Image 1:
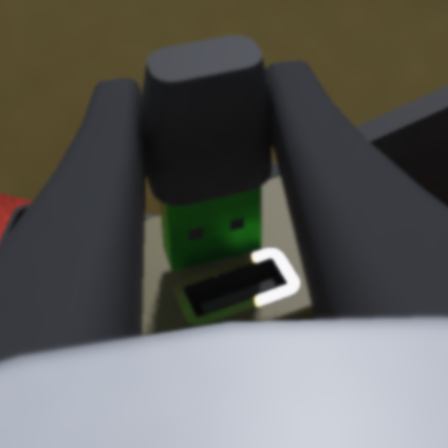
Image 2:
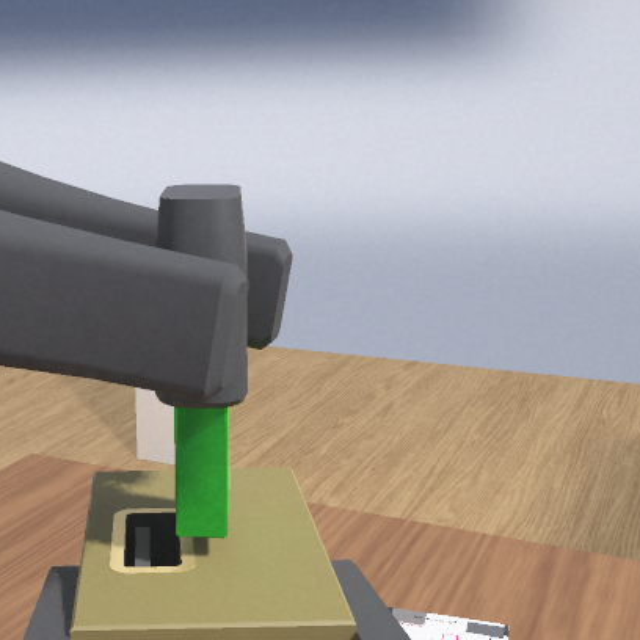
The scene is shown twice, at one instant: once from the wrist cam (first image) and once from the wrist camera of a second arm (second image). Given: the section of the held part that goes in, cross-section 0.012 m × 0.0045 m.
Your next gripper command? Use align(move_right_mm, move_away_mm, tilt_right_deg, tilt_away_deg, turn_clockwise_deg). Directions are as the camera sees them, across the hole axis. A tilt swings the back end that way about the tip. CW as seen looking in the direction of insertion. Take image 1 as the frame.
align(2.6, -4.2, -2, -1, -5)

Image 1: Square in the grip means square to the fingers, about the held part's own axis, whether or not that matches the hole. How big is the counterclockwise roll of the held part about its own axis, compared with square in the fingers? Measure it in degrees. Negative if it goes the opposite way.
13

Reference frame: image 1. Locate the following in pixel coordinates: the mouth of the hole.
(235, 286)

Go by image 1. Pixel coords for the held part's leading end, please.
(212, 249)

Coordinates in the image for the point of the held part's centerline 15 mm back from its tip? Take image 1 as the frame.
(208, 158)

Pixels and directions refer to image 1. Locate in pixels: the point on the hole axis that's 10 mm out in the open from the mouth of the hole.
(232, 228)

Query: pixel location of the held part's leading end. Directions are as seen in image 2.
(204, 511)

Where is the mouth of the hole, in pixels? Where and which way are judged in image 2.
(152, 538)

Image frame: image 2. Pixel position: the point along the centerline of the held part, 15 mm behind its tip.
(202, 352)

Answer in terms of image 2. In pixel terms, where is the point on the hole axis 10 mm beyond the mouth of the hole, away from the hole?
(149, 432)

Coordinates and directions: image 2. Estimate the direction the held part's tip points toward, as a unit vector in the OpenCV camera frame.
[0.02, 0.99, 0.17]

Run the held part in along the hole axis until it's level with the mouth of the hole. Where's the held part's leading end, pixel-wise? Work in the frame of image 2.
(204, 532)

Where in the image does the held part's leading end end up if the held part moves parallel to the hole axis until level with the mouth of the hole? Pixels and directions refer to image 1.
(213, 260)
